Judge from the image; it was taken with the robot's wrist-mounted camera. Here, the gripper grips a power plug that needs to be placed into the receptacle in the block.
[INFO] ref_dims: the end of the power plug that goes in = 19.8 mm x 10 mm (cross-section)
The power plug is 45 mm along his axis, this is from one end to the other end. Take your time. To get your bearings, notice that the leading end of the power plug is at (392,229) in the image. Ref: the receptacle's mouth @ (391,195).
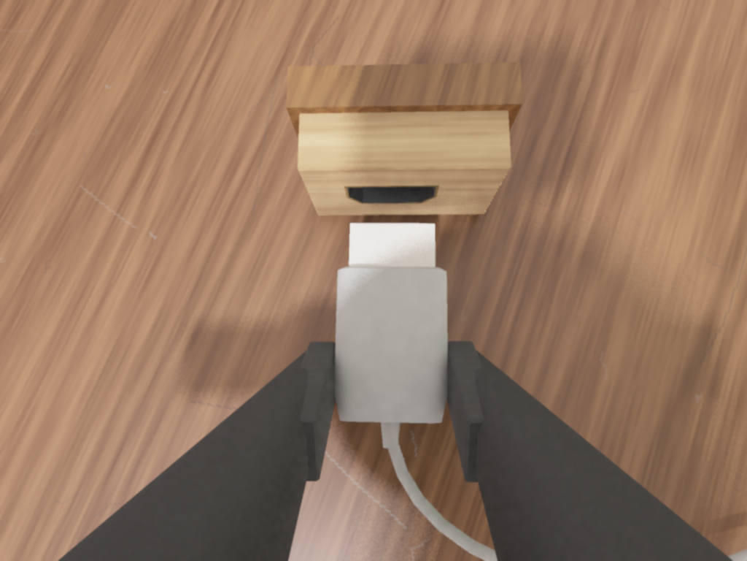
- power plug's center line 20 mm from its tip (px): (391,310)
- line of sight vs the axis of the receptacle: 68.6°
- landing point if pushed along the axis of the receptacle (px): (392,203)
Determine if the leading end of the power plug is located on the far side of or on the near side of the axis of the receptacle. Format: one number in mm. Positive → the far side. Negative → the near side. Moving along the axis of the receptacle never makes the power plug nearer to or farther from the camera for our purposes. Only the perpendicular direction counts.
5.5
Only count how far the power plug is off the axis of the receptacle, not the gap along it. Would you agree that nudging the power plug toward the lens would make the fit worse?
No
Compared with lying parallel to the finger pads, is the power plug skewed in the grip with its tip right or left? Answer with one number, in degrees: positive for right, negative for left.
1.0
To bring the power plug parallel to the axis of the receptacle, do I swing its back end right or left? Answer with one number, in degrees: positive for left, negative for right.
-0.7
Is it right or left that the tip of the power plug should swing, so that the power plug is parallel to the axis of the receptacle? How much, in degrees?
0.7° left
